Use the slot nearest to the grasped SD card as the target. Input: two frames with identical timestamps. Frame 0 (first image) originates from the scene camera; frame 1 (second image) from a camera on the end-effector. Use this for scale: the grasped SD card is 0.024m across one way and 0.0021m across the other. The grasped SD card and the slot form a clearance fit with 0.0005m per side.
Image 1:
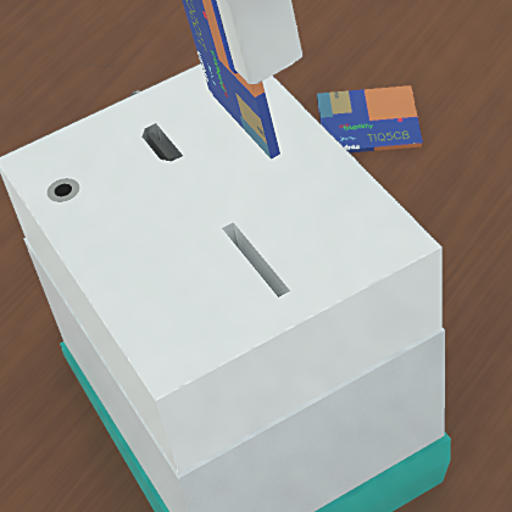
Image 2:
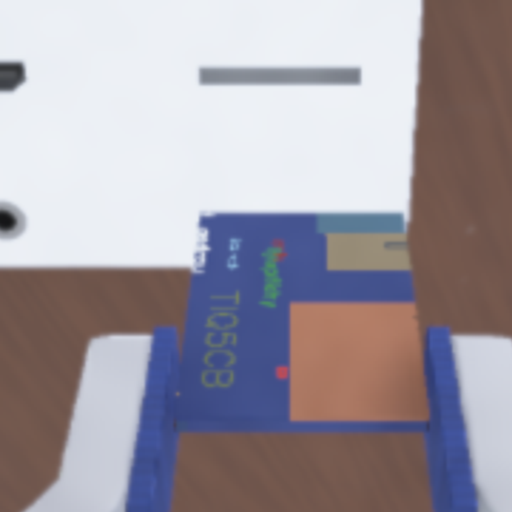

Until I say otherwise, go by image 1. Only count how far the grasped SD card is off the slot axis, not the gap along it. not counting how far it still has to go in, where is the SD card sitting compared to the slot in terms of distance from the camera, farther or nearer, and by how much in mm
nearer, 2.5 mm

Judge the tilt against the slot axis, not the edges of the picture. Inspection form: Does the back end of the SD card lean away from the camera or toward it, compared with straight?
The back end leans 2° toward the camera.

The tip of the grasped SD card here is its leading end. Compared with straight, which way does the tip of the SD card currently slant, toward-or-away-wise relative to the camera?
Away from the camera

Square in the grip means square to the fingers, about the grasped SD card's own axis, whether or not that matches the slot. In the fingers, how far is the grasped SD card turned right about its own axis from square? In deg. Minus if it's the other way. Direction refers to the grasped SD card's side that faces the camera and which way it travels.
0

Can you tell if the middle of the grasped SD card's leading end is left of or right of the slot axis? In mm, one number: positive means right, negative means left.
+2.5

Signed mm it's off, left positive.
-2.5 mm
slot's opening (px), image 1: (255, 258)
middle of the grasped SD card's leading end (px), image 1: (244, 122)
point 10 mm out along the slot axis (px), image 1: (249, 227)
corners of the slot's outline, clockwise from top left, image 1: (221, 228), (233, 222), (290, 290), (278, 297)
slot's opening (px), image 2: (279, 76)
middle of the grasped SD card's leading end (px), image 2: (301, 217)
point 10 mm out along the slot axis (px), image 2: (278, 106)
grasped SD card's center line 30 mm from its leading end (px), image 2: (301, 410)
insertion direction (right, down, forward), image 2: [0.00, -0.52, 0.86]
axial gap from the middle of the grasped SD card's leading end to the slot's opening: 41.5 mm
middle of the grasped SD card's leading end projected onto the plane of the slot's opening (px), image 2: (300, 68)
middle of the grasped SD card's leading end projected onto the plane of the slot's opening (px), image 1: (267, 265)
